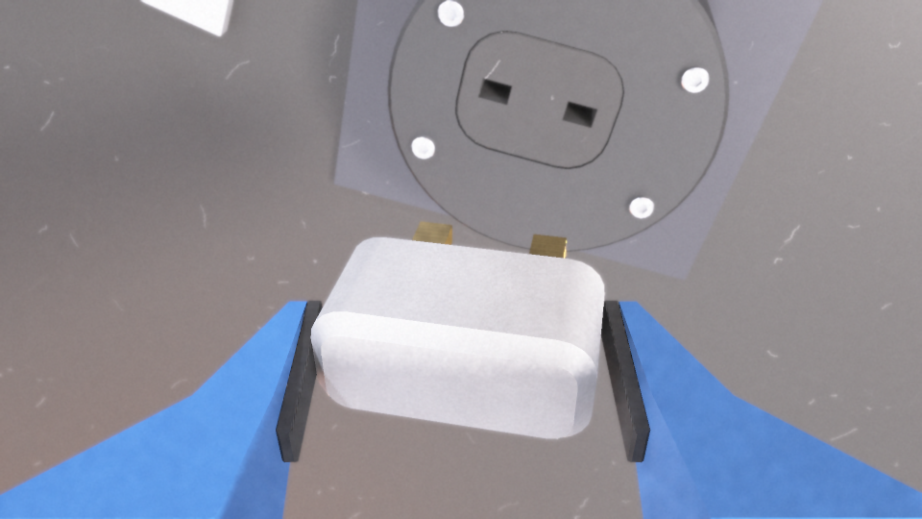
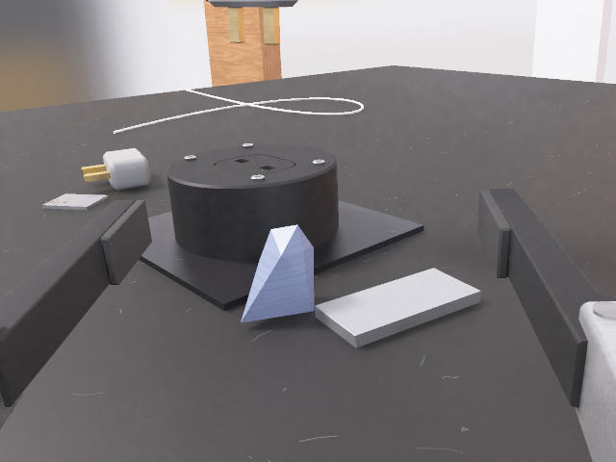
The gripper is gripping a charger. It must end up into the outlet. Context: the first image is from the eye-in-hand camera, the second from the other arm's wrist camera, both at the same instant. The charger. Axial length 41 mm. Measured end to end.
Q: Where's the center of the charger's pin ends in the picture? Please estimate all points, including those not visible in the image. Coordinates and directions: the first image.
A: [492, 236]
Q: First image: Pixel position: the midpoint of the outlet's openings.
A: [537, 103]
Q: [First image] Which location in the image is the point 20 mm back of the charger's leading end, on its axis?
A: [473, 300]
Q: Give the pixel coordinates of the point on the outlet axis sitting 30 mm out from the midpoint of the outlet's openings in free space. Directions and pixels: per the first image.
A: [525, 158]
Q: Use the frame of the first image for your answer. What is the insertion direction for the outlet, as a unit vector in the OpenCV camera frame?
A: [0.16, -0.57, 0.81]
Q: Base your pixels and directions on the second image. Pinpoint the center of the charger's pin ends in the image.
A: [254, 43]
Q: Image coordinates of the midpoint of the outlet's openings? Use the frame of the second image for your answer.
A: [254, 164]
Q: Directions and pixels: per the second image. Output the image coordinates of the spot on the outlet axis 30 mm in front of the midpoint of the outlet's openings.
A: [249, 103]
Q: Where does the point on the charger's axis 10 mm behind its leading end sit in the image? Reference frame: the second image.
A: [253, 21]
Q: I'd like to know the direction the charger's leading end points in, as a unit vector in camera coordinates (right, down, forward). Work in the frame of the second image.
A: [0.01, 0.93, 0.35]
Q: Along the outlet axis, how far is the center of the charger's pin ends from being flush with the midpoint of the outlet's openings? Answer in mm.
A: 57.7 mm
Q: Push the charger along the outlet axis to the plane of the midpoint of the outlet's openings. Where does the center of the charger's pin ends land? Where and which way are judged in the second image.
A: [263, 163]
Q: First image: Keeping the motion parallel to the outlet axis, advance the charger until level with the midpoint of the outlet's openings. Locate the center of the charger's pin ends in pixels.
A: [522, 112]
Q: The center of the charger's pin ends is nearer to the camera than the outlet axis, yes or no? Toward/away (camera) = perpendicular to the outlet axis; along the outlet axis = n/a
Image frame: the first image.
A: No
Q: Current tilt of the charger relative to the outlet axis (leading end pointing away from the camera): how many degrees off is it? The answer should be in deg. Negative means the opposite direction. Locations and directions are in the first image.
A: -1
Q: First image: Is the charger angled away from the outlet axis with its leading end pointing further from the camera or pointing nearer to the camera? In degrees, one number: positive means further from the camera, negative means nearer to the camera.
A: -1
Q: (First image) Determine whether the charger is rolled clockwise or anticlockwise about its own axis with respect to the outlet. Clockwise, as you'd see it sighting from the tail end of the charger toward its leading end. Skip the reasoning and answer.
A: Anticlockwise
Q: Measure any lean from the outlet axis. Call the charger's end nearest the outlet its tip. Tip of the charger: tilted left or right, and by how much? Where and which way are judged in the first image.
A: Right by 2°
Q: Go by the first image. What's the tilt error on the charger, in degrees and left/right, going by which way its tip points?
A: 2° right
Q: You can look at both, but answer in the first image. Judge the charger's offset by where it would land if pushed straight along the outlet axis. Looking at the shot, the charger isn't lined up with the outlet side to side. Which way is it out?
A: Left
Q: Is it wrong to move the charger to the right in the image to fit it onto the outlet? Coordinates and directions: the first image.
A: No
